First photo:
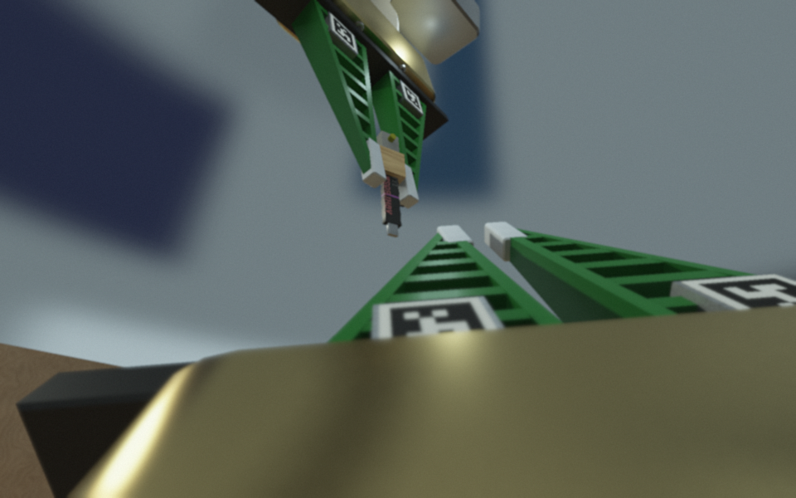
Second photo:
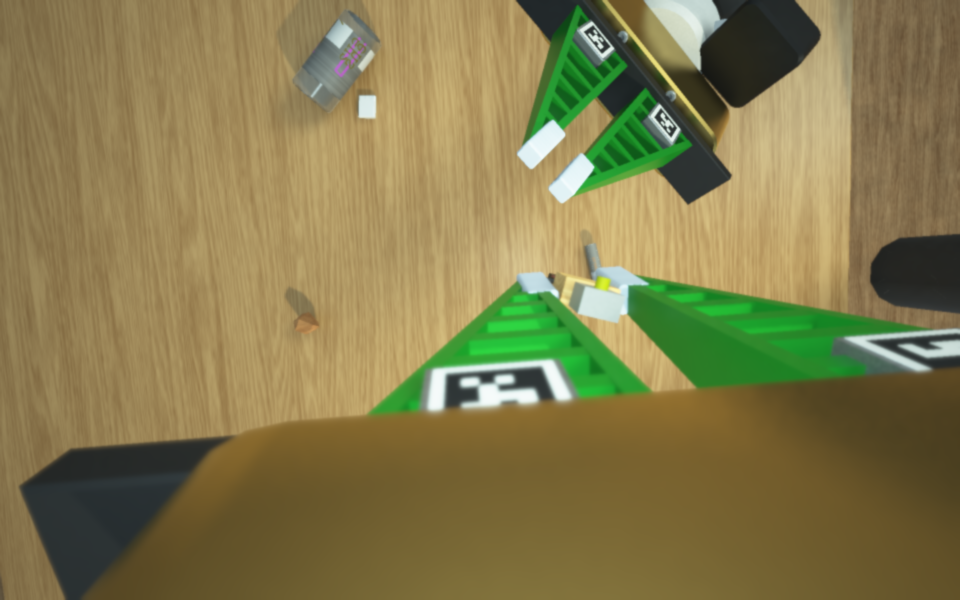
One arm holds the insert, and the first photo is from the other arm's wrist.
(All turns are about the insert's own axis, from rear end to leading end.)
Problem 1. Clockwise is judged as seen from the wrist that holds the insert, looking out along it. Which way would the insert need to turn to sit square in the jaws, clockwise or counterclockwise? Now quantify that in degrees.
counterclockwise, 18 deg

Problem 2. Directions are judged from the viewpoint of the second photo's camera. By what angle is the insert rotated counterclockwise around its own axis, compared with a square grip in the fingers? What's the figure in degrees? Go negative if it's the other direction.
-18

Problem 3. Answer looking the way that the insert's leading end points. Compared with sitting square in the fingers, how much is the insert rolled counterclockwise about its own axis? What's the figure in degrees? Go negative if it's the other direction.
-18

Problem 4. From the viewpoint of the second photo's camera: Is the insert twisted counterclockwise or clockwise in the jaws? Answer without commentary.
clockwise
